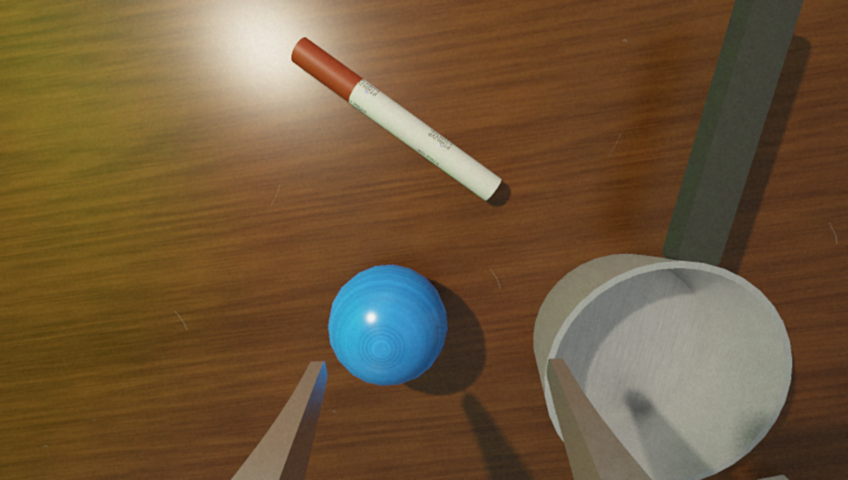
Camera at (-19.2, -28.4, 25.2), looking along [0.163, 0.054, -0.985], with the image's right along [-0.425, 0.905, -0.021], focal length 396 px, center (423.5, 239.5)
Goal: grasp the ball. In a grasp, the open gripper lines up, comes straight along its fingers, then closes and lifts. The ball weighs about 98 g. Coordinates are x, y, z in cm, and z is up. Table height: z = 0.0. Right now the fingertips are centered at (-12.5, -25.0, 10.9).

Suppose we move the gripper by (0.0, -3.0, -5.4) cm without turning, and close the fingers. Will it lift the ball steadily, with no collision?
No.
